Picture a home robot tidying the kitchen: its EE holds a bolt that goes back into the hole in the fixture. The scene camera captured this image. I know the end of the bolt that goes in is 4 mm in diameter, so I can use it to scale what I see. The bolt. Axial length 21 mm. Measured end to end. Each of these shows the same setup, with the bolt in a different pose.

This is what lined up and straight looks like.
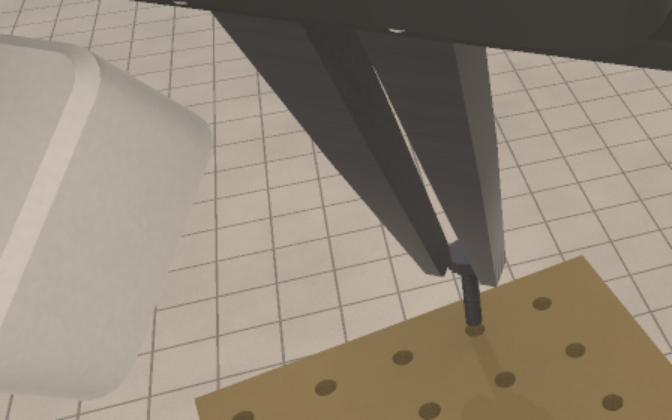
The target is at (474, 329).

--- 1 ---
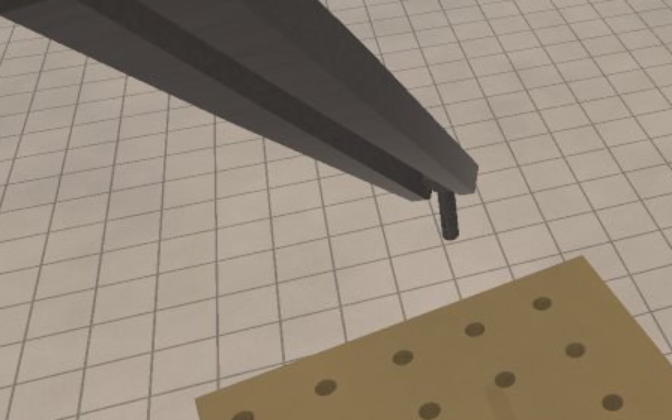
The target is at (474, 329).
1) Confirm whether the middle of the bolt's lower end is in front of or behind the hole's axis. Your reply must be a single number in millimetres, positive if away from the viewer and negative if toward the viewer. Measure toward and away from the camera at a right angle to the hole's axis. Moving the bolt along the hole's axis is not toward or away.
8

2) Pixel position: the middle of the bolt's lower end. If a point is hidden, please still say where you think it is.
(450, 234)

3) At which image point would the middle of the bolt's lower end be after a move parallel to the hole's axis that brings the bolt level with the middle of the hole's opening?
(458, 307)

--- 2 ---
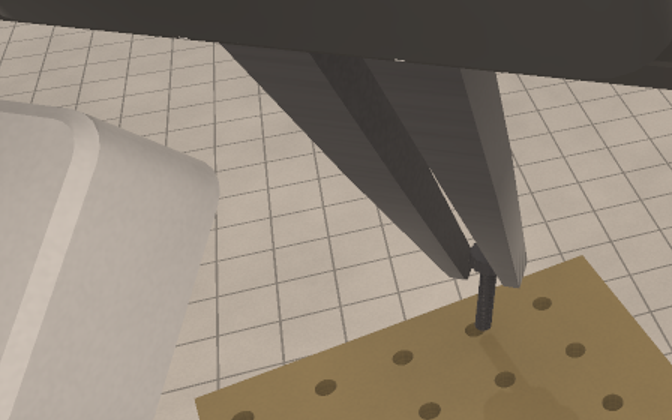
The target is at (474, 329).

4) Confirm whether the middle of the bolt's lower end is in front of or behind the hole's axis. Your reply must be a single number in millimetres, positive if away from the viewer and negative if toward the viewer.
-1

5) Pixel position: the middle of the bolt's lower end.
(482, 325)

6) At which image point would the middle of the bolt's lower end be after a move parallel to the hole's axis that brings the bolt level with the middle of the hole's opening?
(483, 332)

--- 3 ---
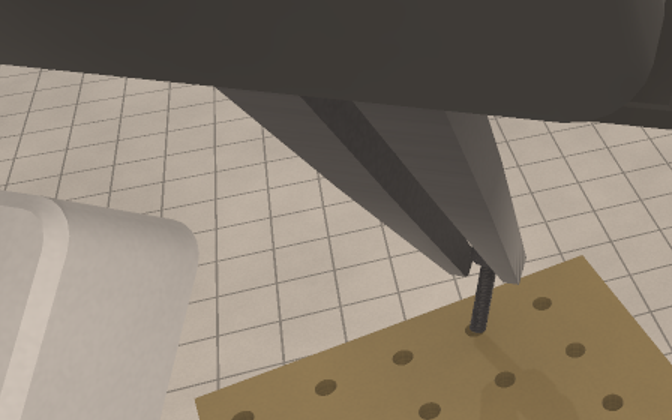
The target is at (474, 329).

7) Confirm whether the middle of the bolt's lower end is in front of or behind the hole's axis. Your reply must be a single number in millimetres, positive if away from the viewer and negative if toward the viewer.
-2

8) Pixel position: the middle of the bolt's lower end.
(477, 328)

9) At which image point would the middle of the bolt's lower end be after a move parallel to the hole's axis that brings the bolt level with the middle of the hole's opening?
(478, 334)

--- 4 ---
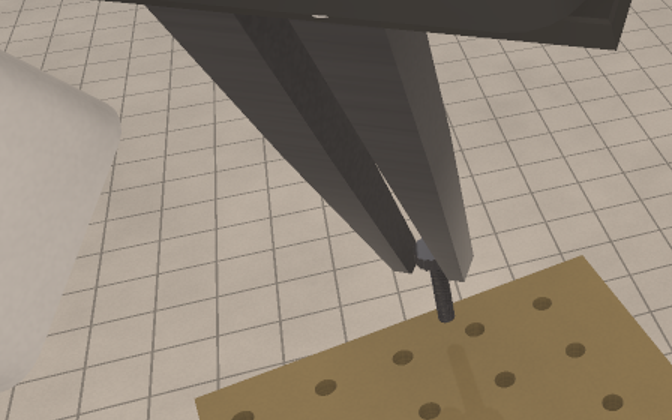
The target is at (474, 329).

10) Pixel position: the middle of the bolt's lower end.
(446, 317)

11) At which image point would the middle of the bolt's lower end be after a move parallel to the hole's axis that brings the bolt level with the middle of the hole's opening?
(448, 332)

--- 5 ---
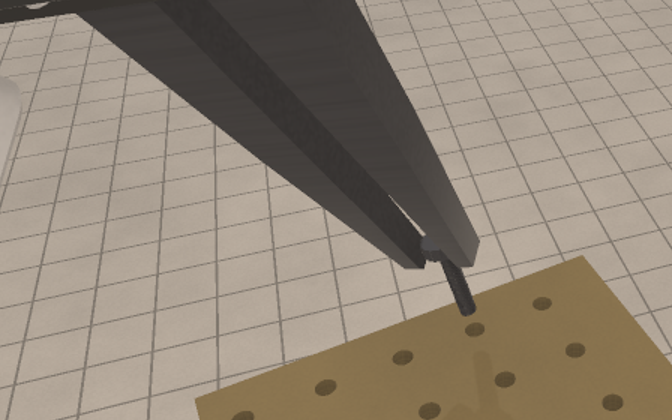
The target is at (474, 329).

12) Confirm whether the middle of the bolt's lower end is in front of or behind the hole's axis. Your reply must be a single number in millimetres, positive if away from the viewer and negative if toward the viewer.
-1

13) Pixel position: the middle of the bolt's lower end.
(468, 310)

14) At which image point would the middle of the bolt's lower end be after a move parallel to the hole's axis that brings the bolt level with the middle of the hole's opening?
(471, 332)

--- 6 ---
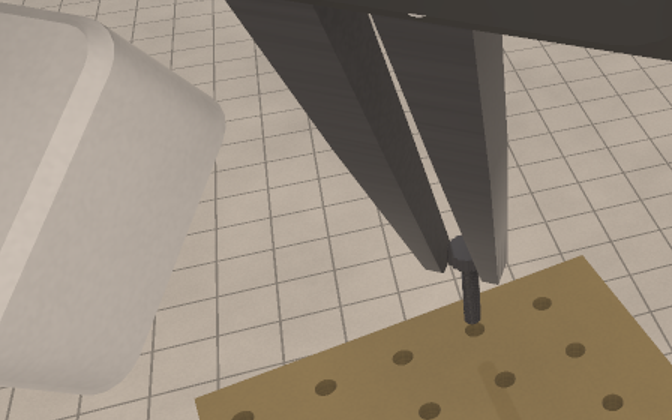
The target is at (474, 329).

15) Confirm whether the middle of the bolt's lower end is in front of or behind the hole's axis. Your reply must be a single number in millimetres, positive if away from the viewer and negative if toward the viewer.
-4

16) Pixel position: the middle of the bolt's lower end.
(472, 318)

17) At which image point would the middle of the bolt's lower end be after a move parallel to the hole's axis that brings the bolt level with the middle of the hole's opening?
(474, 341)

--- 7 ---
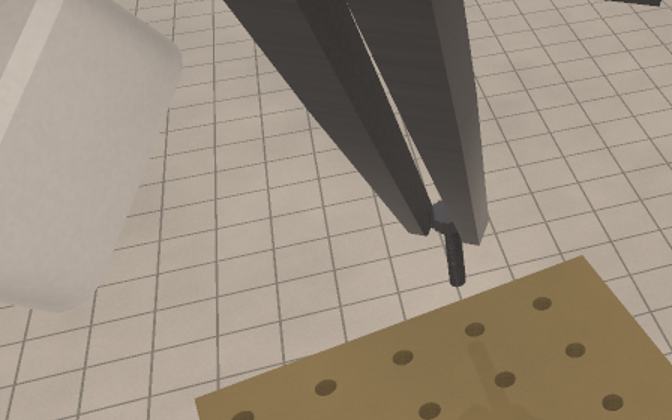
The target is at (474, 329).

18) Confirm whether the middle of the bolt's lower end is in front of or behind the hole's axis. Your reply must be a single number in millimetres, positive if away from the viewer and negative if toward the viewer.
6

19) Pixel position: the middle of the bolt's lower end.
(457, 281)

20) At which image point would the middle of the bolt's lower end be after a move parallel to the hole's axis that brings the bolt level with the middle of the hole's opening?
(461, 313)
